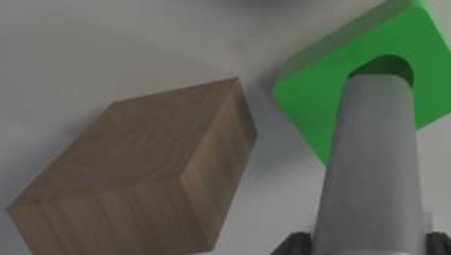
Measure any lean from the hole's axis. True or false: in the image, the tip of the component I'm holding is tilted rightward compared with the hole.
True
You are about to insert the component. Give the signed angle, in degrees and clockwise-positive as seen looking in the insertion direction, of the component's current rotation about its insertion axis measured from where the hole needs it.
+31°
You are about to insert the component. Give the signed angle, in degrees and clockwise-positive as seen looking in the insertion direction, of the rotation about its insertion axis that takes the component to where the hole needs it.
-31°
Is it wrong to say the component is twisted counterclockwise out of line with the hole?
Yes
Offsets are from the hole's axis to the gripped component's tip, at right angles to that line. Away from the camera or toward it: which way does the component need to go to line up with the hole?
away
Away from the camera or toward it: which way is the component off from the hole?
toward
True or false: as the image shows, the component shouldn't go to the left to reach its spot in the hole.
True
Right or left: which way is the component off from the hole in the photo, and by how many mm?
Left, 1.4 mm
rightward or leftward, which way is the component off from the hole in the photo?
leftward
